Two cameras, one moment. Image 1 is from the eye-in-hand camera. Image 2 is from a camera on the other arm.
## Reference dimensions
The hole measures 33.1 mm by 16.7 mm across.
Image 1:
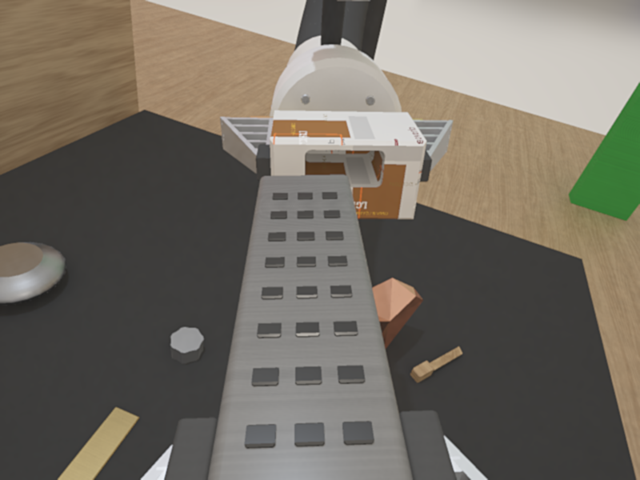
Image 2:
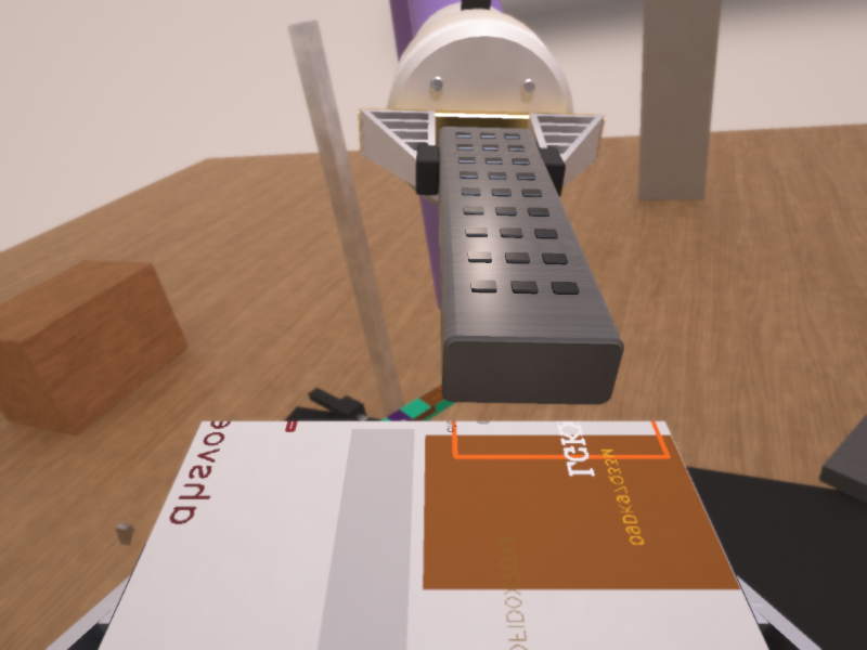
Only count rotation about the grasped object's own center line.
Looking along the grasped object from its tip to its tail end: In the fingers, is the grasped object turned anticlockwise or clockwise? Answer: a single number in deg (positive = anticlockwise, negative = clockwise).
0
